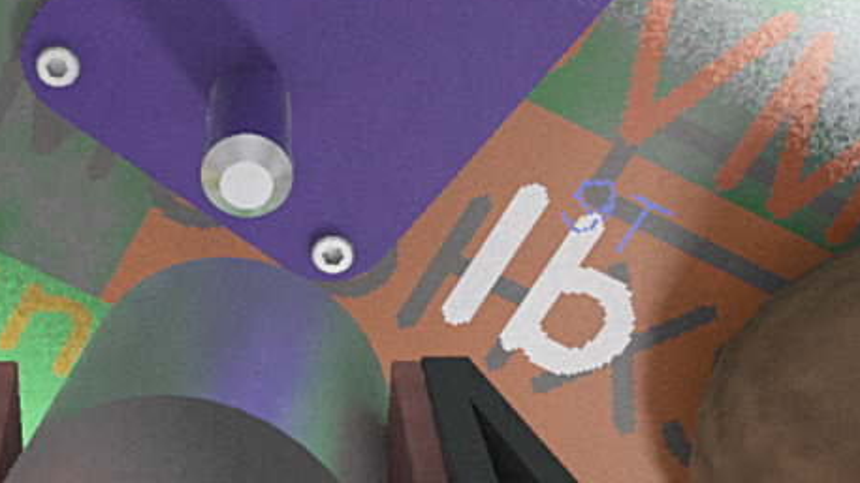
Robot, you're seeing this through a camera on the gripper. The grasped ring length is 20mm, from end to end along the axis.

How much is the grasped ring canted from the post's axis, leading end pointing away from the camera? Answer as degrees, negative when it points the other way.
+11
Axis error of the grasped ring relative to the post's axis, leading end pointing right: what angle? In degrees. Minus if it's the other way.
+6
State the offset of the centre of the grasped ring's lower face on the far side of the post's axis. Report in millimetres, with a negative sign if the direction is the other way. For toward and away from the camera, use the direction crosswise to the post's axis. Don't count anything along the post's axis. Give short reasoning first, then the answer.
Leading end at (232, 407), post at (246, 185)
Gap along the axis ≈ 44.1 mm
Pushed straight on, it lands at (245, 121)
Its miss has a component of 64.0 px toward the camera
Scale that way ≈ 9.23 px/mm
Offset = 64.0 / 9.23 = 6.9 mm
Answer: -6.9
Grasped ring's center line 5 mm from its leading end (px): (221, 444)
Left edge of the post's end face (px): (220, 184)
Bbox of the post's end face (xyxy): [220, 161, 272, 208]
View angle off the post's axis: 28 deg
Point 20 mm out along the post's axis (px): (241, 296)
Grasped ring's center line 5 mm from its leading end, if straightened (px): (230, 458)
